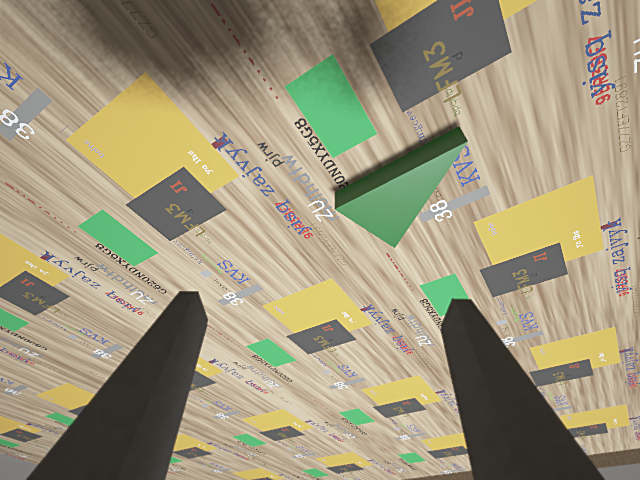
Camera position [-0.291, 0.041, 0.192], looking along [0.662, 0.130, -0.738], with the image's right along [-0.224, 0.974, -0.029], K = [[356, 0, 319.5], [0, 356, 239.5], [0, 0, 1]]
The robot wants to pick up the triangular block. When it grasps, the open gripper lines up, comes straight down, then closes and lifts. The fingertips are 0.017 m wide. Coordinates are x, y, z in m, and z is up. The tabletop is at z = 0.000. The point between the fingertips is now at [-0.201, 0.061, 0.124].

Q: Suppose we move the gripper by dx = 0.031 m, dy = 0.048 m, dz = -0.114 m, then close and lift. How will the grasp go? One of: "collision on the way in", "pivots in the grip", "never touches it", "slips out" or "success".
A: success
